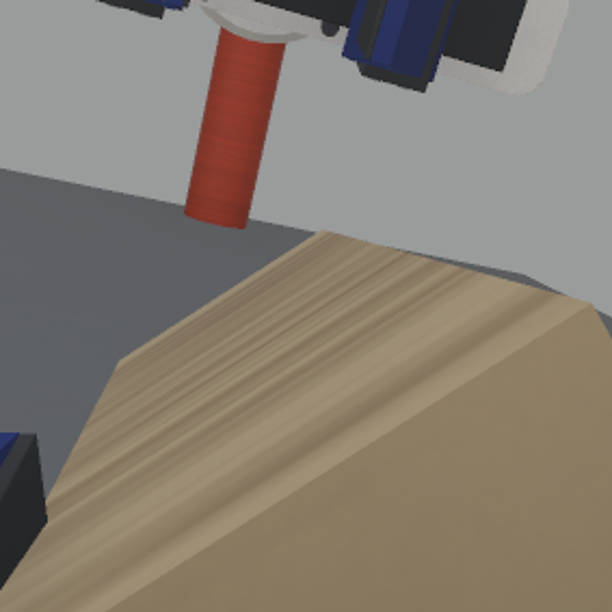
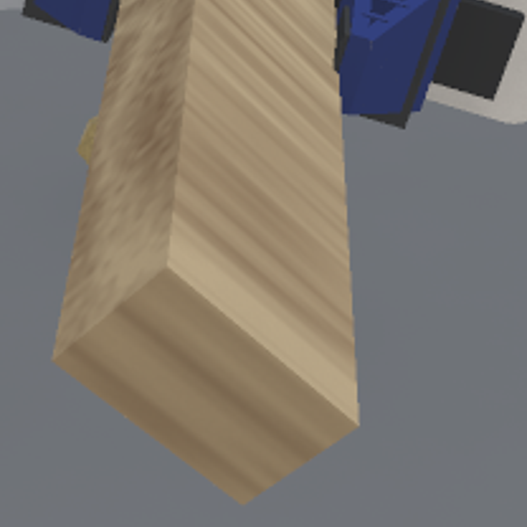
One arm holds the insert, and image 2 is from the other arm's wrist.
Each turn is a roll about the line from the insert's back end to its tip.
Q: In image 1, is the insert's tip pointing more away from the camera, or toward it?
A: away
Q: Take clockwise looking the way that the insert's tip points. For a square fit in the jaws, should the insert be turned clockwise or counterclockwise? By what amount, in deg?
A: clockwise, 31 deg
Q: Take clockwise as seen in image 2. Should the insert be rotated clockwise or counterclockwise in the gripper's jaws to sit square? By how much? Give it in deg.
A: counterclockwise, 31 deg
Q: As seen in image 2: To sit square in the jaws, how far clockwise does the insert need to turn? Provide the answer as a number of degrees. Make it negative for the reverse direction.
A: -31
